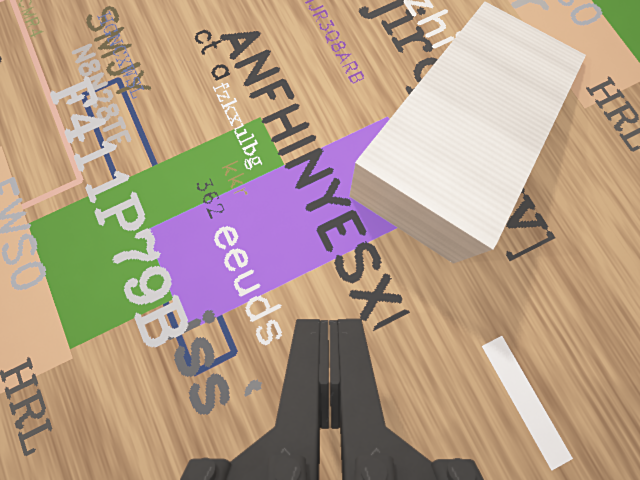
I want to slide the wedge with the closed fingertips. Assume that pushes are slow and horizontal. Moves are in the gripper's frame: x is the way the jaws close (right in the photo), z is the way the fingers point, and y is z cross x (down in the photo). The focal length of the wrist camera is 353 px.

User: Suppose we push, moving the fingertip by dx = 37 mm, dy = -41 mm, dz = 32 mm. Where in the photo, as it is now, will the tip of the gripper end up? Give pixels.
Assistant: (440, 176)

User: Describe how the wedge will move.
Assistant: It slides along with almost no turn.

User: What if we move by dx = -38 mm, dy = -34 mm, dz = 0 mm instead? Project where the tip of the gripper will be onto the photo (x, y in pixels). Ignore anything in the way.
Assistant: (179, 242)

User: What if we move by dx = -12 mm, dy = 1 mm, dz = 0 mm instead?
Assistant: (290, 345)

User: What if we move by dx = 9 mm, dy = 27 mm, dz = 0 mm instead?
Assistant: (357, 402)

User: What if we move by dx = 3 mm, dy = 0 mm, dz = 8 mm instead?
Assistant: (338, 323)
